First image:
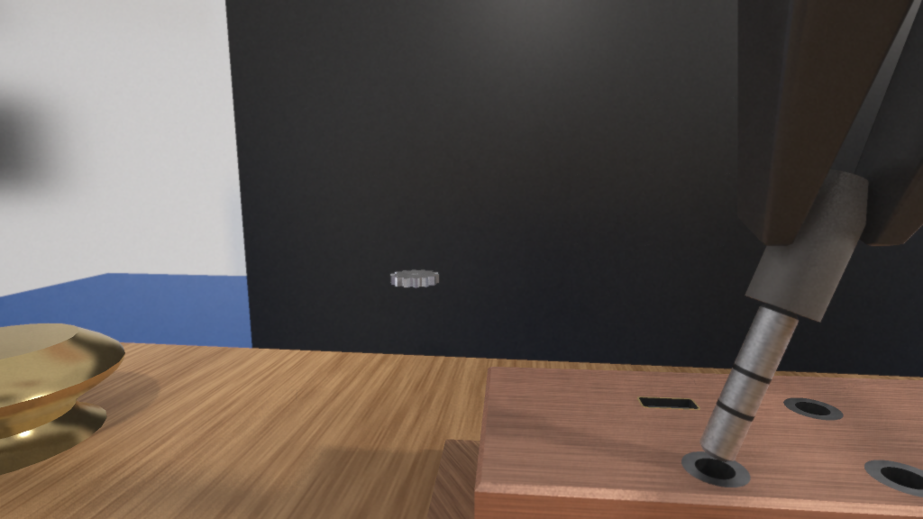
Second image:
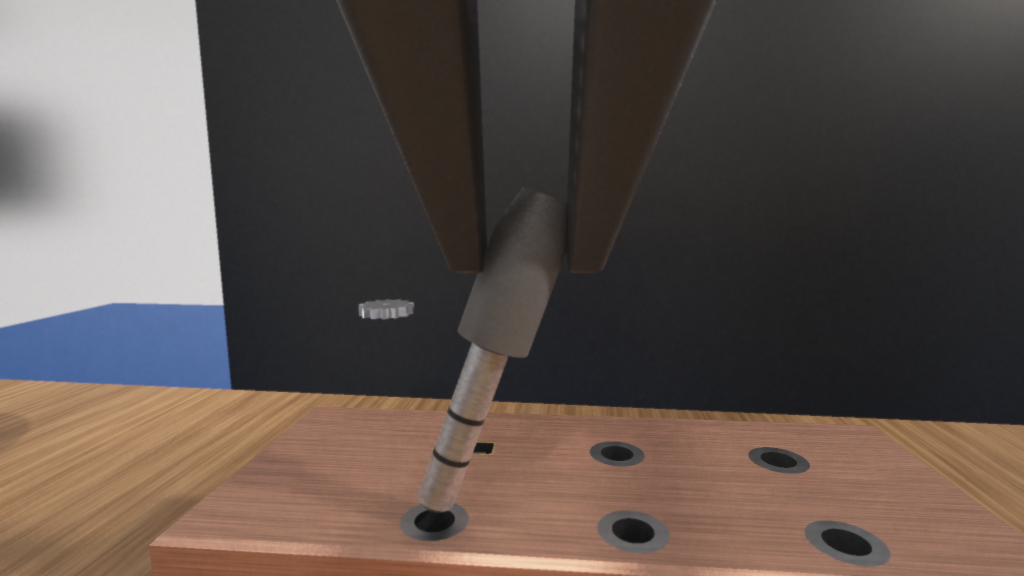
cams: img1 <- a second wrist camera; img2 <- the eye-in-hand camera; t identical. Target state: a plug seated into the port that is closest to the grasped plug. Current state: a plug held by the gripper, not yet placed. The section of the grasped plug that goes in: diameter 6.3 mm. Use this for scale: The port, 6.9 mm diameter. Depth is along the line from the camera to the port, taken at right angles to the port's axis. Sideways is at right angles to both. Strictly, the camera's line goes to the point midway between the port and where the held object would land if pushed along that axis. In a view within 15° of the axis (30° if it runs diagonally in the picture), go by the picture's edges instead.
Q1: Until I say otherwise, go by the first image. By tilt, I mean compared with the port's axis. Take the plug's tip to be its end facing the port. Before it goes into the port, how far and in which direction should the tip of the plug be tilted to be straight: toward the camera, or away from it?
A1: 12° away from the camera
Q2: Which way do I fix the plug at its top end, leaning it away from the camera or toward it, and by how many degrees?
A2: Toward the camera, 12°
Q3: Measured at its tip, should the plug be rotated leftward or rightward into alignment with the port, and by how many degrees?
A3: Rightward, 16°
